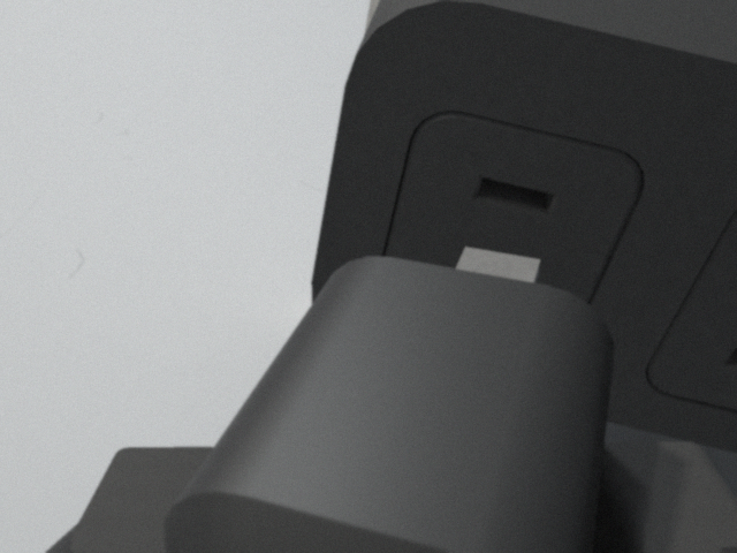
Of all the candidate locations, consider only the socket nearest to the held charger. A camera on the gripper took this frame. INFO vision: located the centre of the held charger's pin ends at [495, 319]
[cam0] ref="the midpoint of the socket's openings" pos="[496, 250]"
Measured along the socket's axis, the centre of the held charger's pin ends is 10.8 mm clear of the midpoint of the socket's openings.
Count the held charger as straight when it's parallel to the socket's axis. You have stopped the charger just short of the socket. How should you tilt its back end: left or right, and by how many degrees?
Right, 9°
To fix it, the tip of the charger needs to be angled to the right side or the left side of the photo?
It needs to be angled to the left side.
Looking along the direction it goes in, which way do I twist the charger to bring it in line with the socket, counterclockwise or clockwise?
Twist it 11° clockwise.
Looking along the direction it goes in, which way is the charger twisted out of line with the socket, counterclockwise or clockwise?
It's twisted 11° counterclockwise out of line.
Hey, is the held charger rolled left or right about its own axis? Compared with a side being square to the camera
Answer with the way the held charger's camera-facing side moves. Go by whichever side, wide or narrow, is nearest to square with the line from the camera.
Left
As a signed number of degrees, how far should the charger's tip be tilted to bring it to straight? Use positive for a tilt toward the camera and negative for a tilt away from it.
+5°
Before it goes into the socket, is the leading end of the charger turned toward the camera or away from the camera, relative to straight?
away
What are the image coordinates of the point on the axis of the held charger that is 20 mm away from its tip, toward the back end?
[440, 481]
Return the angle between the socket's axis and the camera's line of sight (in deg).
35°
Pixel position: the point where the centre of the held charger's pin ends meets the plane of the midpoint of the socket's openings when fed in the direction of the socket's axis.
[499, 249]
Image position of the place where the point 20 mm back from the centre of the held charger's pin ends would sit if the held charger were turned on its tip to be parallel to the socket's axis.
[485, 505]
